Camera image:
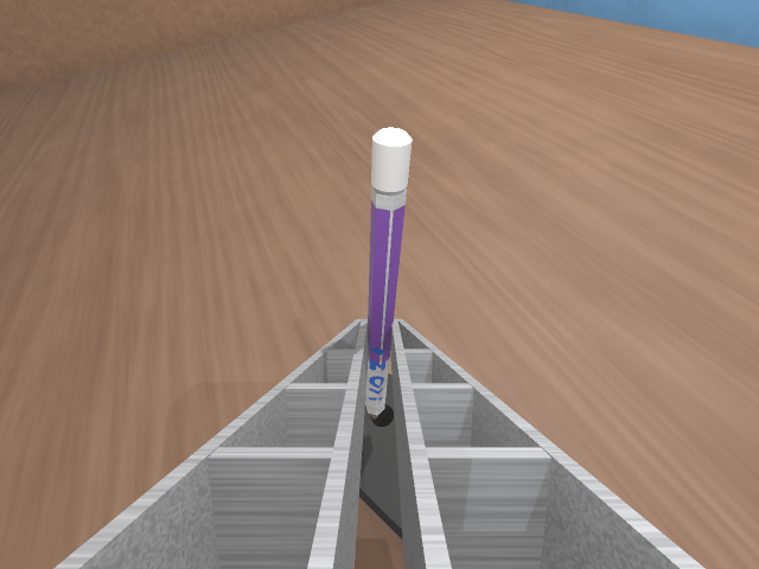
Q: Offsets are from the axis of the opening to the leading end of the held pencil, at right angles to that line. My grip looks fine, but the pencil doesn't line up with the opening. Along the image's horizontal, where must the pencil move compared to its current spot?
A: To the right of it.

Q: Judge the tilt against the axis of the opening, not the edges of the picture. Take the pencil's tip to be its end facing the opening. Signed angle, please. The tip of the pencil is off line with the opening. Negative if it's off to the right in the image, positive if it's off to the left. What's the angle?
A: 10°

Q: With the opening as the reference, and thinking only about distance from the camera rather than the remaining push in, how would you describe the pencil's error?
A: Closer to the camera than the target

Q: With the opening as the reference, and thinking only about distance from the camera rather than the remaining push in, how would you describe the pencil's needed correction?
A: Further from the camera
